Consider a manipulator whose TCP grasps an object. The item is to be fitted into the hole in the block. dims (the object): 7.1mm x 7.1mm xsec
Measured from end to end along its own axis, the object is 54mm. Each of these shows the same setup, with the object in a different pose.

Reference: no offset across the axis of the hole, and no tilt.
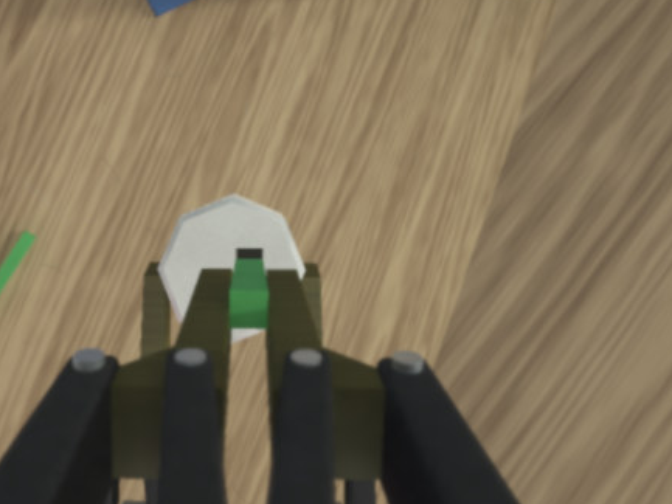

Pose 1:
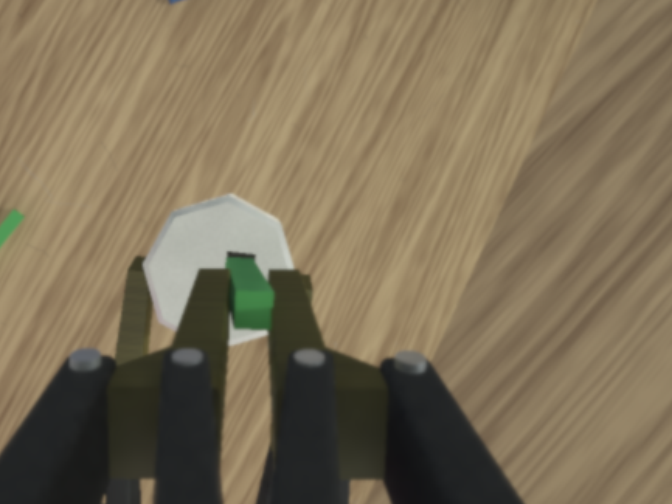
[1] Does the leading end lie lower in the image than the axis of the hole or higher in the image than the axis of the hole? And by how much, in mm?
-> higher, 0.3 mm
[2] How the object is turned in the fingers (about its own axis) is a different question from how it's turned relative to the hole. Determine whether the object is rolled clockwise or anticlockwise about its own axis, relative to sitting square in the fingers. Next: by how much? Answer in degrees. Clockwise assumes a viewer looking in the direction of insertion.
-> clockwise, 2°
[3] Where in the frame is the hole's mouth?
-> (239,267)
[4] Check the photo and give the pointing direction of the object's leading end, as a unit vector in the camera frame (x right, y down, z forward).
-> [-0.08, 0.04, 1.00]

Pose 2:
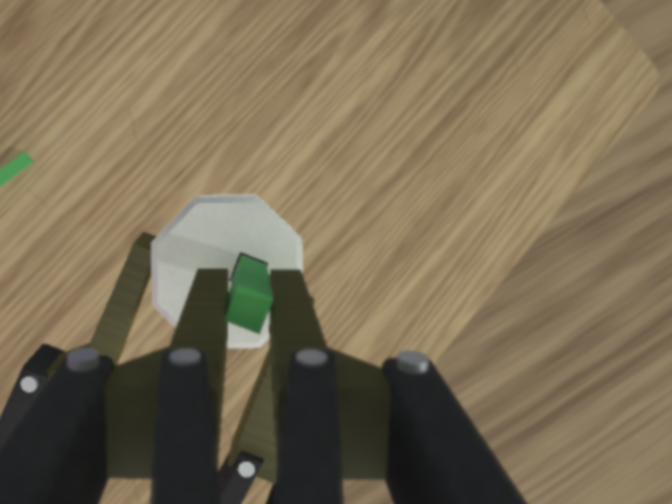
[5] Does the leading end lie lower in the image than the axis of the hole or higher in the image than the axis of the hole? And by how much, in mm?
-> higher, 0.1 mm
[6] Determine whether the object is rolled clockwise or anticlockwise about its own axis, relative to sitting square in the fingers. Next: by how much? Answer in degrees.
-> clockwise, 21°
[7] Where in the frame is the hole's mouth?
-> (248,271)
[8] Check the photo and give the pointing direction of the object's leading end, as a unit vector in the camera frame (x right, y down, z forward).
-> [-0.01, 0.04, 1.00]

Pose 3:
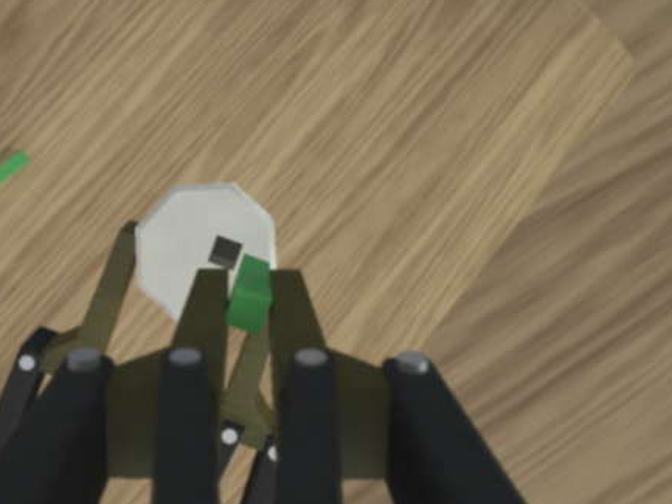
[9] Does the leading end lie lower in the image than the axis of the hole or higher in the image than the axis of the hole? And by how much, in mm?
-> lower, 2.7 mm
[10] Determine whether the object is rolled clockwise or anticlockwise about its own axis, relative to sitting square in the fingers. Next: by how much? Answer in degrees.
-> clockwise, 19°
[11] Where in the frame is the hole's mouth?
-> (225,252)
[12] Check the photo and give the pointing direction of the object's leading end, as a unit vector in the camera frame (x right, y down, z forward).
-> [0.01, 0.03, 1.00]

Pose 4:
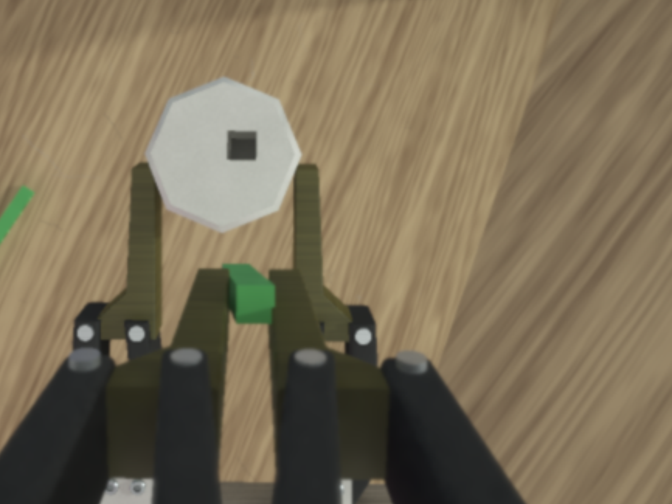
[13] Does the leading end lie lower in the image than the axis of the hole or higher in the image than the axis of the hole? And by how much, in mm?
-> lower, 34.8 mm
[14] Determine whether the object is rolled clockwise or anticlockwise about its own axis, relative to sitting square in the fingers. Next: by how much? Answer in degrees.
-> 0°
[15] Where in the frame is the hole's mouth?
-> (241,145)
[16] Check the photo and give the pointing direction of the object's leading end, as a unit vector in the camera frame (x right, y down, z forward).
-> [-0.10, 0.08, 0.99]

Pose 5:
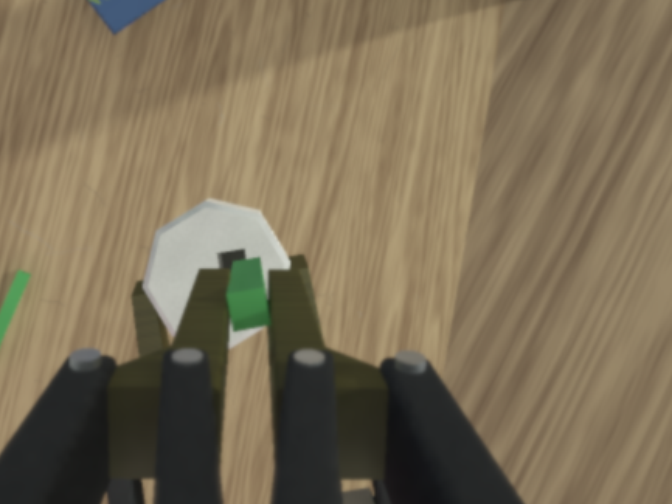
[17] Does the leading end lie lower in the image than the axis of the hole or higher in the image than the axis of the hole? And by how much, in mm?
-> higher, 0.3 mm
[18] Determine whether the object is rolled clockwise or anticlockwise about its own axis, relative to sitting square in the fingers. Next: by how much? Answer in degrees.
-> anticlockwise, 11°
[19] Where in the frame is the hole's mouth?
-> (232,264)
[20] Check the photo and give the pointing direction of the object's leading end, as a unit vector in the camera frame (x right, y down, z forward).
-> [-0.01, 0.04, 1.00]
